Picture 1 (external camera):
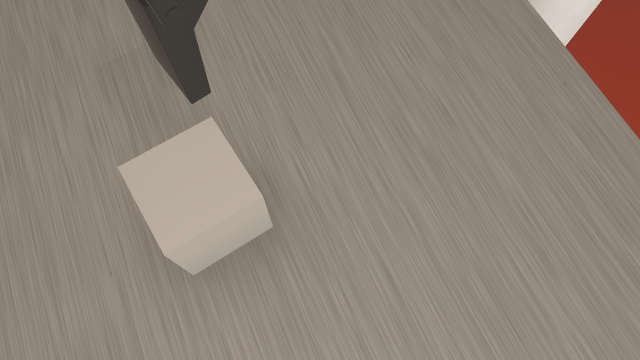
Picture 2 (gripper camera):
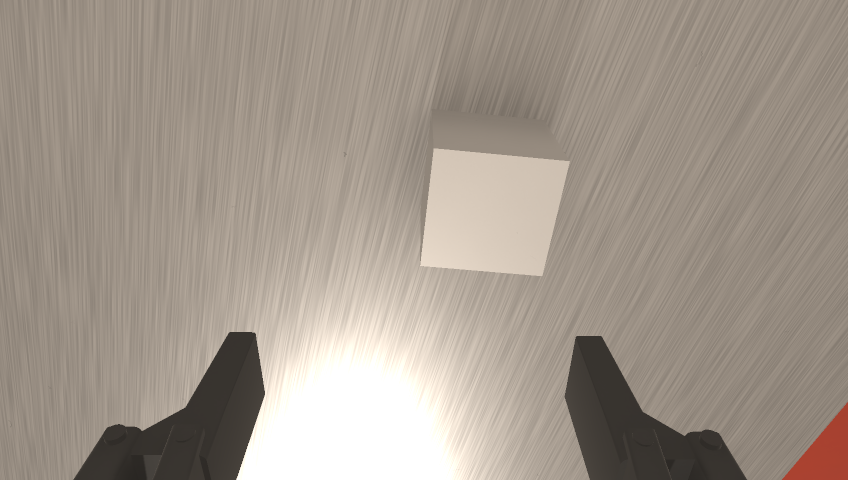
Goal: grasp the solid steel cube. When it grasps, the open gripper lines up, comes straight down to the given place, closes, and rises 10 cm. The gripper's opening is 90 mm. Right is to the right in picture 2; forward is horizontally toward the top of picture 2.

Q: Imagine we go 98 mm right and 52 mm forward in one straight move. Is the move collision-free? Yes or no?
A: Yes
